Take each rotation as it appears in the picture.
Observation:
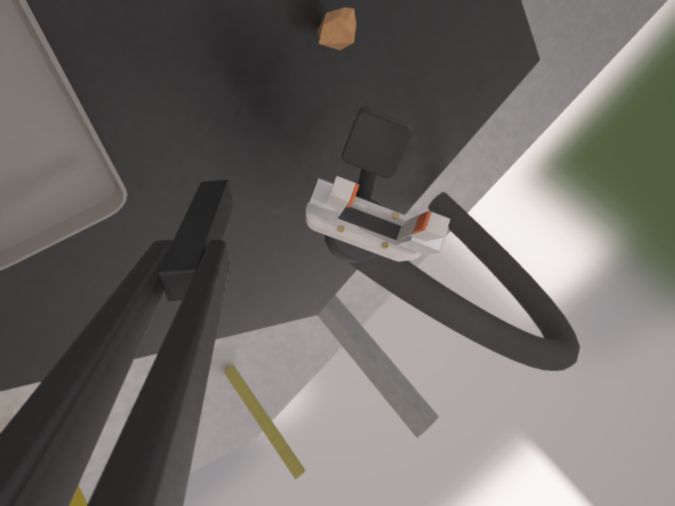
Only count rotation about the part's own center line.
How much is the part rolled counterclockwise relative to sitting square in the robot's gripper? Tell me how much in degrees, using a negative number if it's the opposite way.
4
